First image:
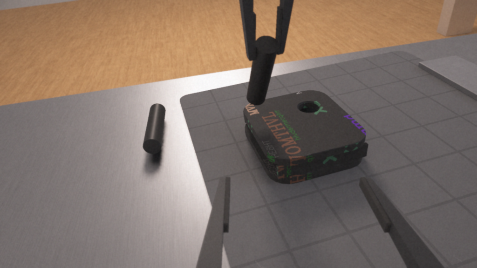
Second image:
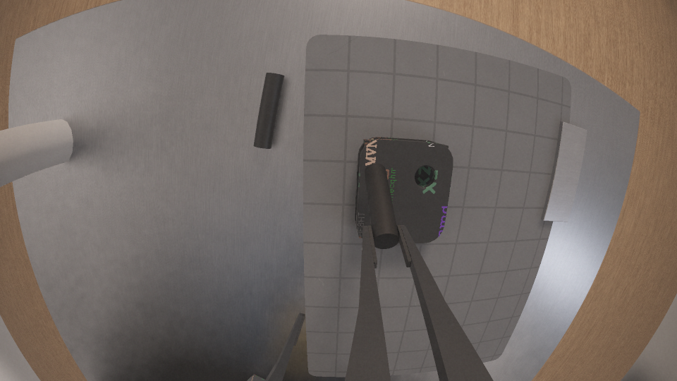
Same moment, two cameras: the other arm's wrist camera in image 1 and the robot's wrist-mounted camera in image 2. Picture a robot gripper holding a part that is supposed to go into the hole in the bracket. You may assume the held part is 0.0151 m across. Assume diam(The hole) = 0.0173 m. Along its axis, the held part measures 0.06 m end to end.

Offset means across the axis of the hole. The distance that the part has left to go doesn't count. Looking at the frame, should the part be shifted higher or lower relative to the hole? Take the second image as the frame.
Lower
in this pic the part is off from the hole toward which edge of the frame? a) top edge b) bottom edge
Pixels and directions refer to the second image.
a
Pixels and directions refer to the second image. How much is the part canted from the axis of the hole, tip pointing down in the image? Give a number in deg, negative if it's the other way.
-29
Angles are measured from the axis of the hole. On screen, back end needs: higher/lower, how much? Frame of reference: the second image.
Higher, 29°
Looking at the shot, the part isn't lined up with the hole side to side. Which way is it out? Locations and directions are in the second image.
Left
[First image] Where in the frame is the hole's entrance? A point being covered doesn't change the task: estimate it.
(308, 106)
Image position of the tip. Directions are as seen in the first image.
(255, 97)
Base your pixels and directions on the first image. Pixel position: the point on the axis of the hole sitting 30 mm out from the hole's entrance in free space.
(310, 73)
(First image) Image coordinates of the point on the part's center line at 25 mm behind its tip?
(260, 78)
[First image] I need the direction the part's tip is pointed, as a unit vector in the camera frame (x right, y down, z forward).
[-0.07, 0.47, 0.88]
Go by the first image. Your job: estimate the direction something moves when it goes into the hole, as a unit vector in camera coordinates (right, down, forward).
[0.09, 0.82, 0.57]
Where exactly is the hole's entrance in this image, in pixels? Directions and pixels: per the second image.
(425, 177)
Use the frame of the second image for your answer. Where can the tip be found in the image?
(375, 171)
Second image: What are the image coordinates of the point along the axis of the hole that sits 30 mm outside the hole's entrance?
(438, 186)
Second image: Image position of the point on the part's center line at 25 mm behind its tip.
(379, 196)
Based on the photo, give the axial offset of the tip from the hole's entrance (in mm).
15.9
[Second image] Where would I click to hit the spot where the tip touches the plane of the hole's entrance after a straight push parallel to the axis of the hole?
(372, 167)
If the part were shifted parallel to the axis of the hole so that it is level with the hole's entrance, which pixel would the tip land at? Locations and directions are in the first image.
(257, 114)
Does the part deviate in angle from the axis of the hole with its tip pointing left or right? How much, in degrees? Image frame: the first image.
11 deg left
